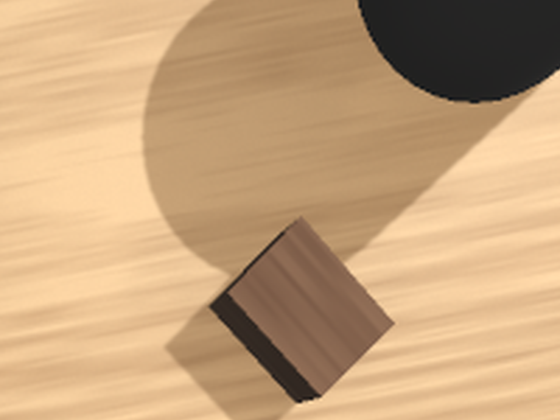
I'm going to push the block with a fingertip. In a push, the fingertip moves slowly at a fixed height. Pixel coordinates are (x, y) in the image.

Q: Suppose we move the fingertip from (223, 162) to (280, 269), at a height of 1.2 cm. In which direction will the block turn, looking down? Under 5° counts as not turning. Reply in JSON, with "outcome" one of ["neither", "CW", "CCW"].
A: {"outcome": "neither"}
